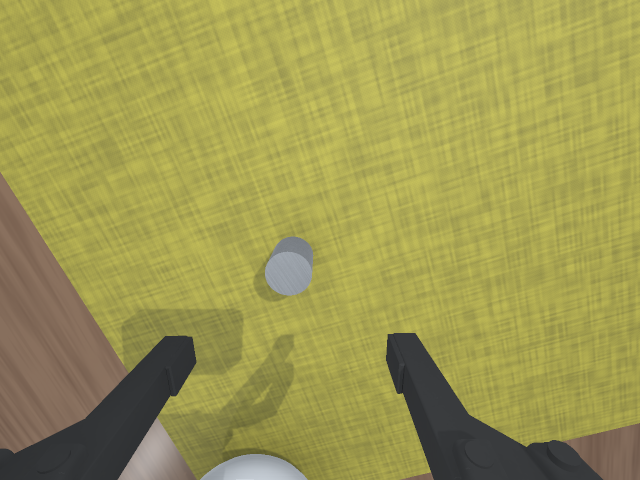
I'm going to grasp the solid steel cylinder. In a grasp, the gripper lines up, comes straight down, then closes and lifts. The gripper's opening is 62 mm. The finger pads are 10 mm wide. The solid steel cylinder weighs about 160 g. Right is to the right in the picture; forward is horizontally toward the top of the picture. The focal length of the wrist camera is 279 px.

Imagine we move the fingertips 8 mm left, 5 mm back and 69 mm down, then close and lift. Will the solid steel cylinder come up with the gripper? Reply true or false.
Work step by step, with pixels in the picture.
Open fingertips: [233, 277] and [343, 275]
Their height above the table: 41 mm
Way in: clear.
Between the pads: nothing. They close 8 mm short of it.
Answer: false

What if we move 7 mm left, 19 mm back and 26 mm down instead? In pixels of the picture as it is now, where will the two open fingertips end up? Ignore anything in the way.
[210, 346] and [353, 344]

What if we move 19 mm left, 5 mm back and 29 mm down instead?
[181, 313] and [326, 311]

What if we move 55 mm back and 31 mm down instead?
[236, 404] and [364, 403]

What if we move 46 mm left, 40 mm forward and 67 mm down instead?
[151, 196] and [271, 195]

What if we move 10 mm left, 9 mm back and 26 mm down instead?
[200, 327] and [347, 325]

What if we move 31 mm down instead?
[225, 302] and [370, 300]

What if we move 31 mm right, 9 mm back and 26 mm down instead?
[297, 326] and [444, 324]
